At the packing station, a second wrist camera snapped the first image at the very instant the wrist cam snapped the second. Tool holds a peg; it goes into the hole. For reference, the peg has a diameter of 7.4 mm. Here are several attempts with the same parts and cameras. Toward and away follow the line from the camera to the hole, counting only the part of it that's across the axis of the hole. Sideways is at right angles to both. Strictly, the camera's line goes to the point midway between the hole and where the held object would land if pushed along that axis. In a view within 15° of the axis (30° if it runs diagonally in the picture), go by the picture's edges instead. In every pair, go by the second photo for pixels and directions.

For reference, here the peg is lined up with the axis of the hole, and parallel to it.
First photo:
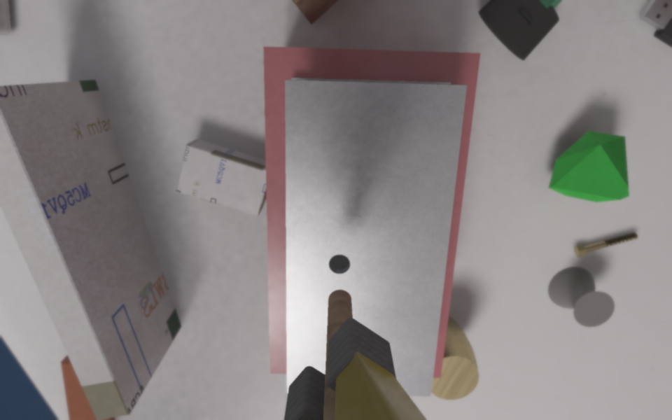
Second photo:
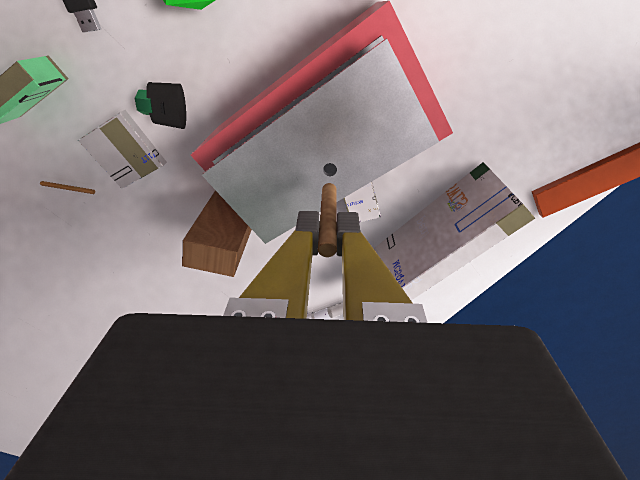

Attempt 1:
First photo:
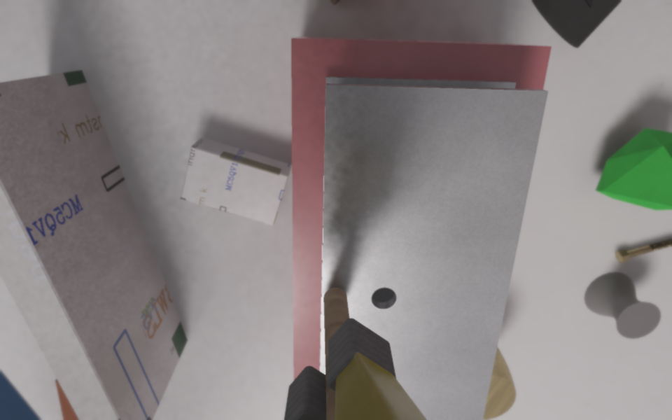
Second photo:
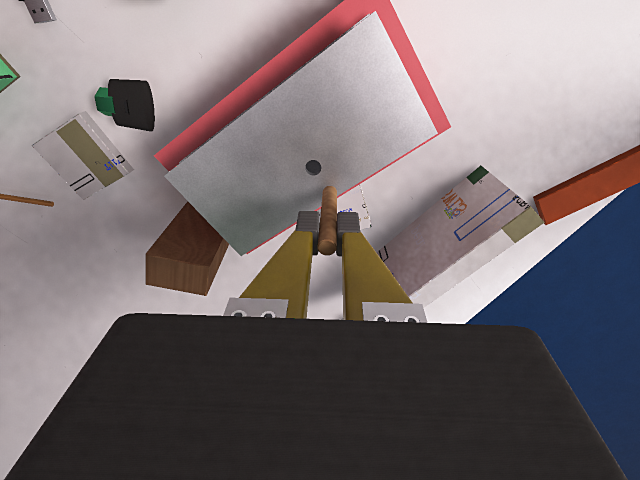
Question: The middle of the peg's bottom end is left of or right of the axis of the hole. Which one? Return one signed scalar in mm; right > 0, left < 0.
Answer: 8.3
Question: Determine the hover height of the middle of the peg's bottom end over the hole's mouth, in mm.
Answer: 0.3 mm

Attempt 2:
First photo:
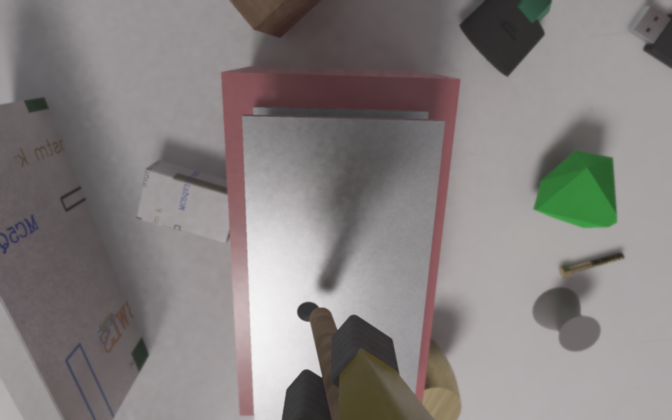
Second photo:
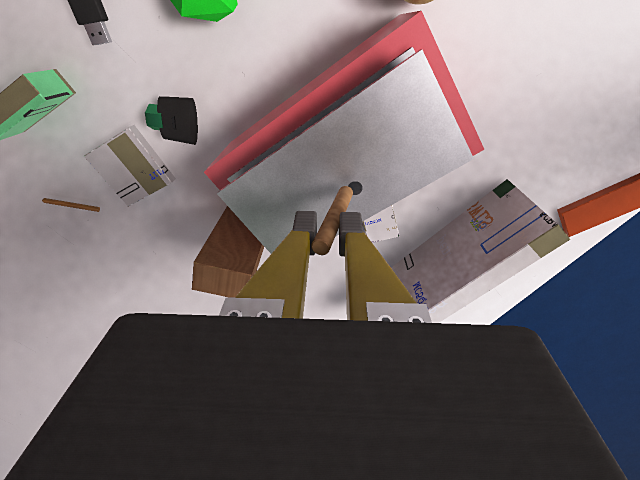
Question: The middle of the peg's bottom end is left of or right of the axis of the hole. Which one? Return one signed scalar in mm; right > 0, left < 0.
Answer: -4.9
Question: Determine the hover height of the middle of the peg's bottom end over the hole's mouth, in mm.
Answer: 8.7 mm

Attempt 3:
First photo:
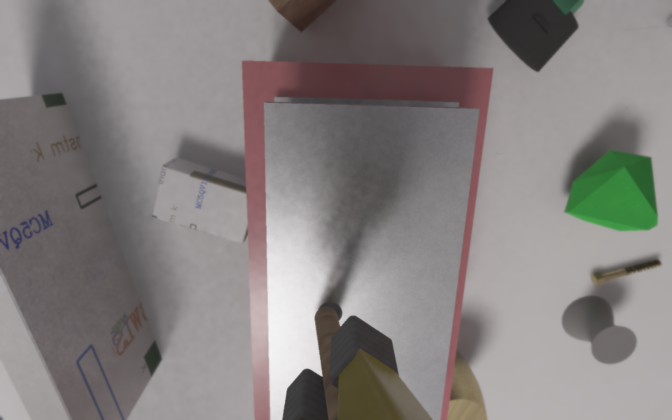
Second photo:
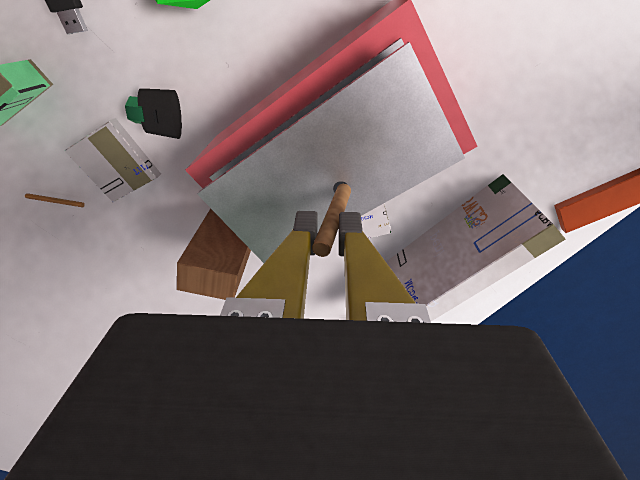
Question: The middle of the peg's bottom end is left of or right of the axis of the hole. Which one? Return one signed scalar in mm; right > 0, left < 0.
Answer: 1.6
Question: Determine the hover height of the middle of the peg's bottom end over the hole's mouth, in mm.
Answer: 0.7 mm

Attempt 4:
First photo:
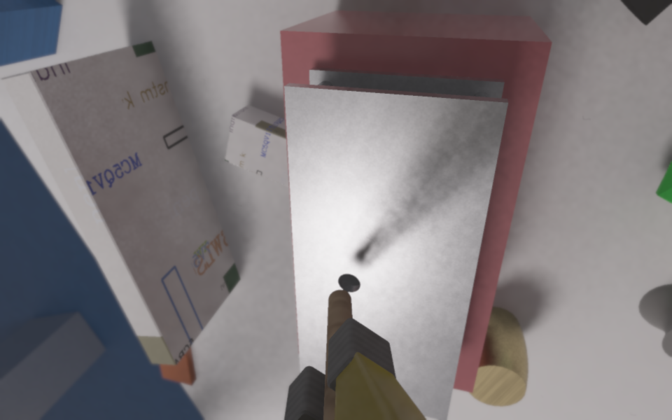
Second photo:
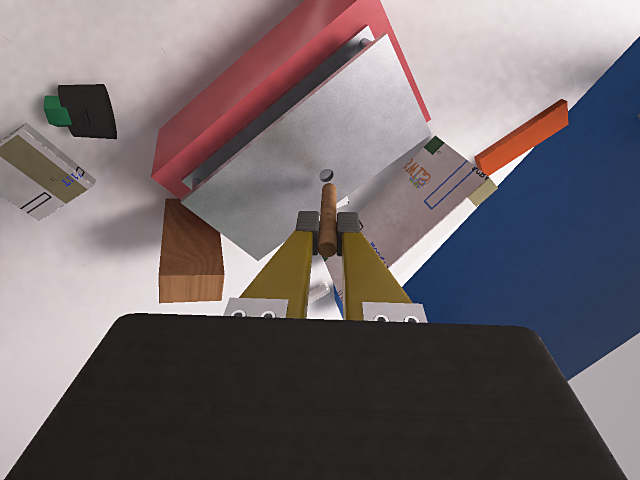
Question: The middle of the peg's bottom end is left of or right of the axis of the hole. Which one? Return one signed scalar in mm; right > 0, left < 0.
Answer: -2.3
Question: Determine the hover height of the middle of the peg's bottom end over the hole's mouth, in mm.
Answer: 11.4 mm

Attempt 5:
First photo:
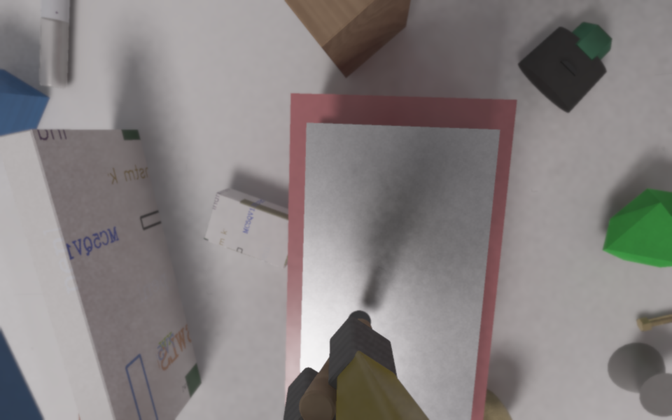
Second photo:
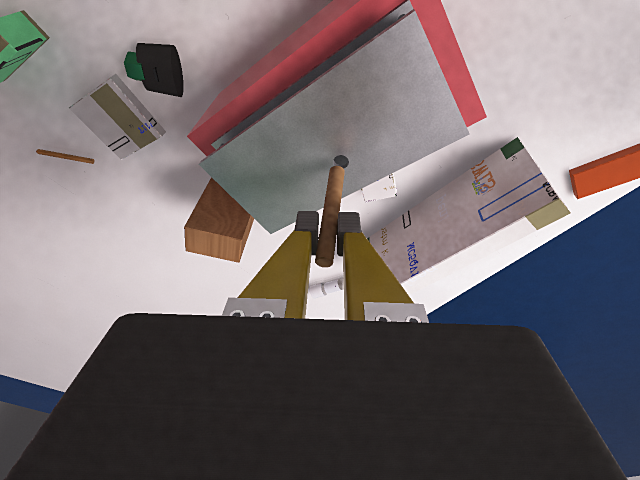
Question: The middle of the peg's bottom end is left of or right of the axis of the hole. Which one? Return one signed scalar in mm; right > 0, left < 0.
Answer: -1.5
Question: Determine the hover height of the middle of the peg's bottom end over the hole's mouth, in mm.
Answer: 8.6 mm
